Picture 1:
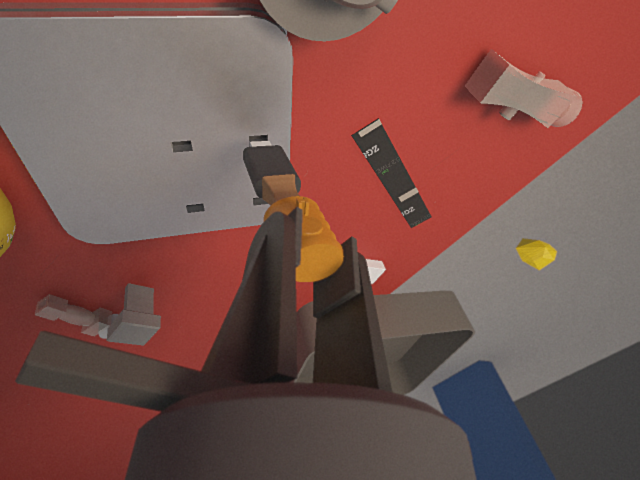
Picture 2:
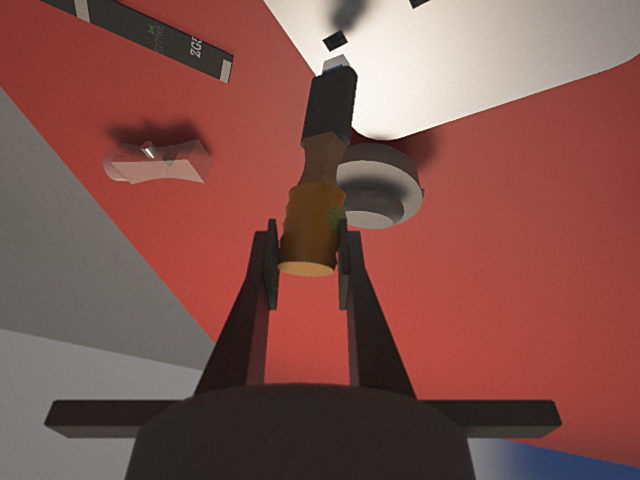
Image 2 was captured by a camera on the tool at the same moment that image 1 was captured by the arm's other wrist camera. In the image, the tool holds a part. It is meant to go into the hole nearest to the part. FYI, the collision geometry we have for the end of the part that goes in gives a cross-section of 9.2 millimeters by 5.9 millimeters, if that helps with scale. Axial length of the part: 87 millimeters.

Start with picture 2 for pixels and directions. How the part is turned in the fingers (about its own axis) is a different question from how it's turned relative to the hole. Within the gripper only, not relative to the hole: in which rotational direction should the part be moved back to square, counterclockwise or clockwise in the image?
Clockwise

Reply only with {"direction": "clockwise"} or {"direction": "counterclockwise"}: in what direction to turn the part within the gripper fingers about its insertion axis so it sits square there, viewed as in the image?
{"direction": "clockwise"}

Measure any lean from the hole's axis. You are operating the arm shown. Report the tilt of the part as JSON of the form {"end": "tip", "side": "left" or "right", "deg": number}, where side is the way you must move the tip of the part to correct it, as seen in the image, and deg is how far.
{"end": "tip", "side": "right", "deg": 6}

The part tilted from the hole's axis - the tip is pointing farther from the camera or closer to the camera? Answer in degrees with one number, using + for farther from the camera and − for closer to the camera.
-10

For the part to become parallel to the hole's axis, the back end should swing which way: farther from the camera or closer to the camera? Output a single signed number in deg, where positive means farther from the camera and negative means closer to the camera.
-10

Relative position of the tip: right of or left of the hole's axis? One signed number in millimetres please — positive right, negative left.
3.2

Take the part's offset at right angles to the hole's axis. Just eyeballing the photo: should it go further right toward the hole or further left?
It should go further left.

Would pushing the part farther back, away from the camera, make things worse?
Yes

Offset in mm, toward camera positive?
-1.7 mm

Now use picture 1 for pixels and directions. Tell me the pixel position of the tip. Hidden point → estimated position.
(259, 146)

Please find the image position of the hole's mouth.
(258, 140)

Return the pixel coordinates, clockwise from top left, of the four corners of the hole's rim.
(248, 136), (267, 134), (268, 144), (249, 146)

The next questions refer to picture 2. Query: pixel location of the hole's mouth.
(335, 41)

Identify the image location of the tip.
(337, 62)

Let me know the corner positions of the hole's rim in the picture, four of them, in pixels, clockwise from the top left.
(321, 40), (340, 29), (348, 42), (329, 52)

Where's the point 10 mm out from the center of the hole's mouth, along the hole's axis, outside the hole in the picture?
(330, 56)

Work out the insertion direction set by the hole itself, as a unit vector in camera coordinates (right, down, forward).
[0.20, -0.84, 0.51]

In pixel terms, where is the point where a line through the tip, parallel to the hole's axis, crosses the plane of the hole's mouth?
(341, 47)

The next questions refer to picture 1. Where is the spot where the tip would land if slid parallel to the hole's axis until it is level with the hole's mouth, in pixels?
(256, 134)

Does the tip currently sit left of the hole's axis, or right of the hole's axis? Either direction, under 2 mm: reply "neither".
neither

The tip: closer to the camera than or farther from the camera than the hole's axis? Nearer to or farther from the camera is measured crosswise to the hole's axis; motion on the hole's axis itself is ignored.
Closer

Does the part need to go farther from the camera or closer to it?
Farther from the camera, by 3.6 mm.

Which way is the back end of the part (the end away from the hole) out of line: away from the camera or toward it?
Toward it

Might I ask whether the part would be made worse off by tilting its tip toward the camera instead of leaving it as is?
No
